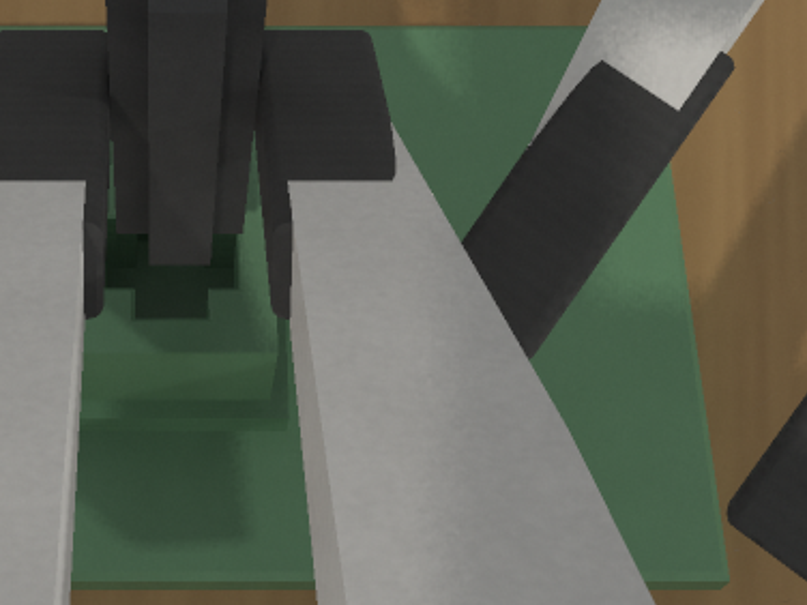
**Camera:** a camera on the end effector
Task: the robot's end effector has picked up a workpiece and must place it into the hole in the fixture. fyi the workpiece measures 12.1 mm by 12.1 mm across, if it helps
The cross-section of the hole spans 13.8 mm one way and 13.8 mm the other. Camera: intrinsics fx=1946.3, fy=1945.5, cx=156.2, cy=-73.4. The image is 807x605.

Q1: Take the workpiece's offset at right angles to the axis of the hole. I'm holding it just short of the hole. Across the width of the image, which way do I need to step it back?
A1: To the left.

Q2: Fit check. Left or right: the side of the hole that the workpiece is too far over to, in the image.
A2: Right

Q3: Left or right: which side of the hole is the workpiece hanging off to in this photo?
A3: right
